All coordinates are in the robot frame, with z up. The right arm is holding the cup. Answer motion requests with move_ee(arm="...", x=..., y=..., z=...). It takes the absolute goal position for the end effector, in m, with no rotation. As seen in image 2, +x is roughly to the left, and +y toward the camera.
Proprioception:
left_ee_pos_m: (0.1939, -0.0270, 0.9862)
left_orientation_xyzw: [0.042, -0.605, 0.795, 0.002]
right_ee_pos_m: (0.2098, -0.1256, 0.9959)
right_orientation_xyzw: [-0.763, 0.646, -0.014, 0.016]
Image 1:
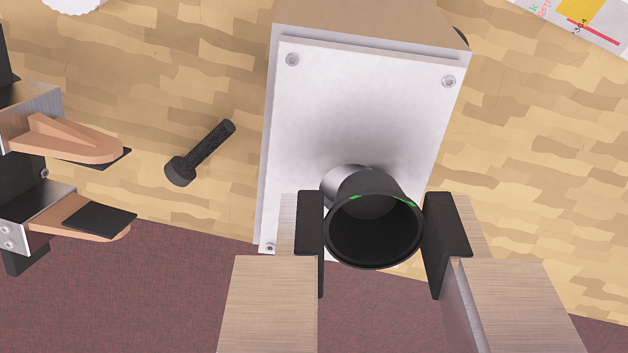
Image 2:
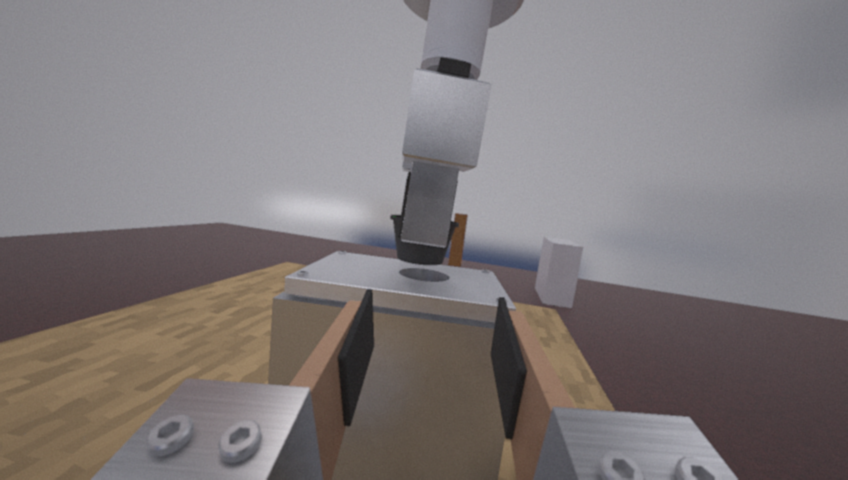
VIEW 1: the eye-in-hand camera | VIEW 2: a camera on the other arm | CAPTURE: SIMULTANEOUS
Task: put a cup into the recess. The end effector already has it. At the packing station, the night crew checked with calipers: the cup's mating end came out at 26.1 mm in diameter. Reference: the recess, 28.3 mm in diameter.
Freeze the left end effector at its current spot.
move_ee(arm="left", x=0.1939, y=-0.0270, z=0.9862)
